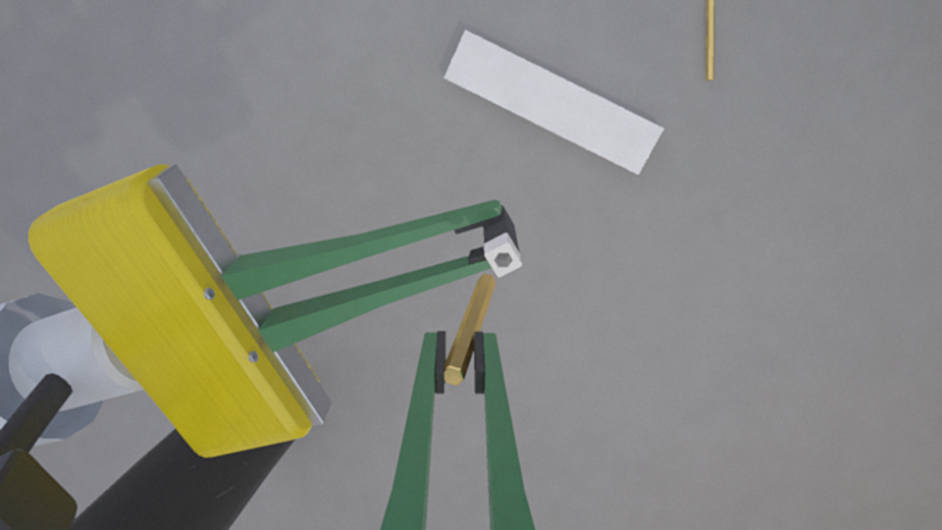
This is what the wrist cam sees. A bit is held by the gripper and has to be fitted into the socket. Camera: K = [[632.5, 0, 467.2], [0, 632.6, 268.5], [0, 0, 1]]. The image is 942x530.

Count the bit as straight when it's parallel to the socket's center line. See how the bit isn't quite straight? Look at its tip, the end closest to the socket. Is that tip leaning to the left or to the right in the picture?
Right
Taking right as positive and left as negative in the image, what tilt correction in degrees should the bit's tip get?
-10°
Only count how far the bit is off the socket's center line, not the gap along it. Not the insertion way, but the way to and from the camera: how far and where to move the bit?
4 mm closer to the camera
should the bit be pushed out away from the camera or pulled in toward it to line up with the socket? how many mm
pulled in toward the camera, 4 mm
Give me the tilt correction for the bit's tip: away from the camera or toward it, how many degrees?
Toward the camera, 4°
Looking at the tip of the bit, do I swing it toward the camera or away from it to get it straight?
Toward
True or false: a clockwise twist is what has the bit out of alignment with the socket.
True
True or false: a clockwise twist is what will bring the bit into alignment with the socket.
False
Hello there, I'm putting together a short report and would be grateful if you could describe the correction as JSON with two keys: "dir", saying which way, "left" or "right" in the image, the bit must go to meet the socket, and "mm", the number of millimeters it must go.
{"dir": "right", "mm": 6}
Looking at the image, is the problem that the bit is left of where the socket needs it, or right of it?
It's left of it.
